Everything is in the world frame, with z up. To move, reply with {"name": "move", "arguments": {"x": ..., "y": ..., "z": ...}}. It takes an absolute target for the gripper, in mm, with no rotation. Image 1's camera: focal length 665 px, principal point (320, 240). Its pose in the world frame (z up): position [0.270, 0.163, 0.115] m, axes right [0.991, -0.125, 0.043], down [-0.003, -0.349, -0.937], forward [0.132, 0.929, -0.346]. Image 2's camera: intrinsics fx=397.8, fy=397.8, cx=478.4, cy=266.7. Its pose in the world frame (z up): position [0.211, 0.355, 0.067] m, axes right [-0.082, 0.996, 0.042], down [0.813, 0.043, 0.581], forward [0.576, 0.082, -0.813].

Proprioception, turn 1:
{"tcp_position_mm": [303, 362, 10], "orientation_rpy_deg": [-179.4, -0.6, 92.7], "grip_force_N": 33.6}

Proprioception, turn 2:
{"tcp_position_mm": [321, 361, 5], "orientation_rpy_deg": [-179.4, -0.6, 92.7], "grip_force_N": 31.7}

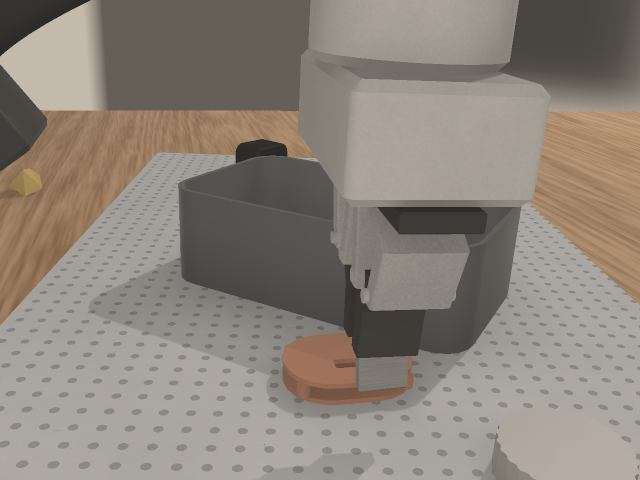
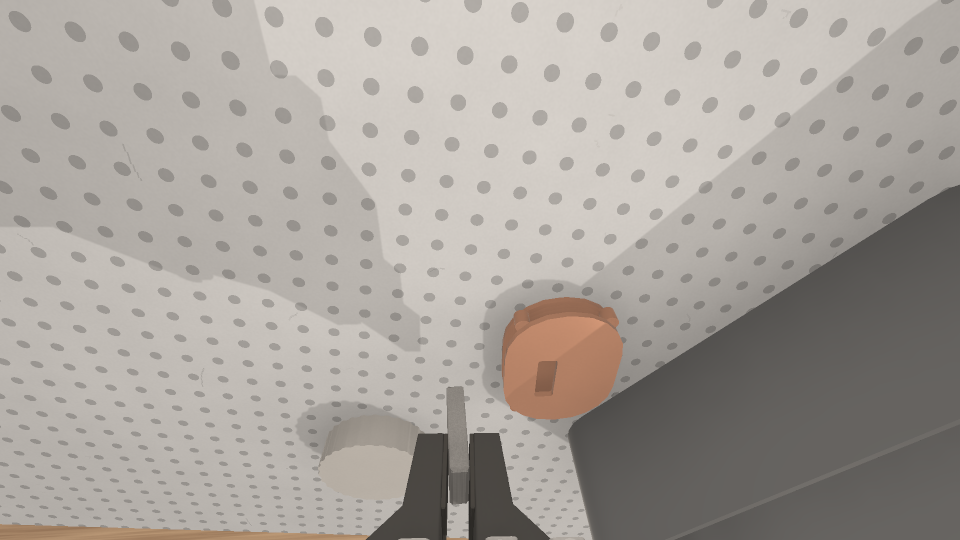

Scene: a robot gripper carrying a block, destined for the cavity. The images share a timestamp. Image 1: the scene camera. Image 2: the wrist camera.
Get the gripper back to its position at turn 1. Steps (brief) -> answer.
Now at [321, 361, 5]
Move by [-18, 1, 5]
x: 321 - 18 = 303
y: 361 + 1 = 362
z: 5 + 5 = 10
=> {"name": "move", "arguments": {"x": 303, "y": 362, "z": 10}}
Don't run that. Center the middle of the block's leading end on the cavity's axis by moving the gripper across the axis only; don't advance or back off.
{"name": "move", "arguments": {"x": 319, "y": 392, "z": 5}}
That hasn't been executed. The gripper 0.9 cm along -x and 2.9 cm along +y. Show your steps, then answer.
Now at [321, 361, 5]
Move by [-9, 29, 0]
x: 321 - 9 = 312
y: 361 + 29 = 390
z: 5 + 0 = 5
=> {"name": "move", "arguments": {"x": 312, "y": 390, "z": 5}}
